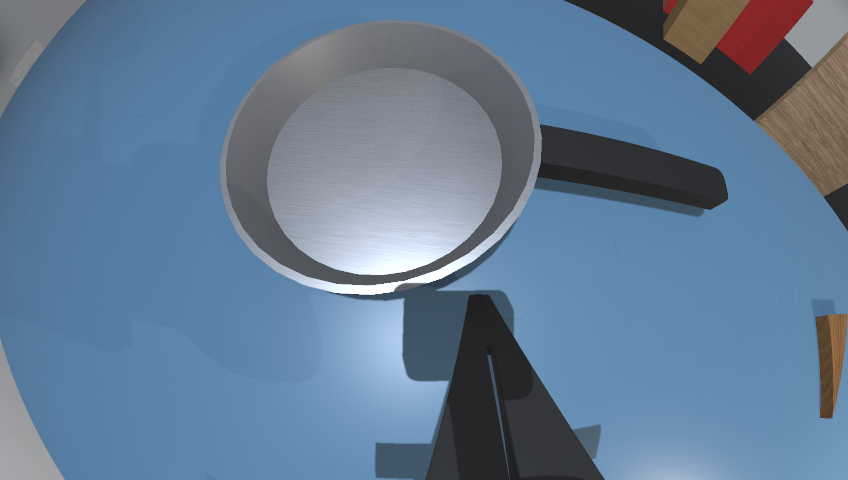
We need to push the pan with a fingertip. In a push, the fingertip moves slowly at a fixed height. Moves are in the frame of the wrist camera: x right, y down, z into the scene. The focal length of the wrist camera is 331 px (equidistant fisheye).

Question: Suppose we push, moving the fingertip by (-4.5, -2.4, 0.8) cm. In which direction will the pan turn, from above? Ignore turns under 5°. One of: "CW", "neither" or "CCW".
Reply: CW

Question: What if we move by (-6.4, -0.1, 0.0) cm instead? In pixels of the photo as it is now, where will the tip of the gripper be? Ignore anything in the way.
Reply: (336, 295)

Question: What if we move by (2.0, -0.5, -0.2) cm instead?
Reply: (522, 286)
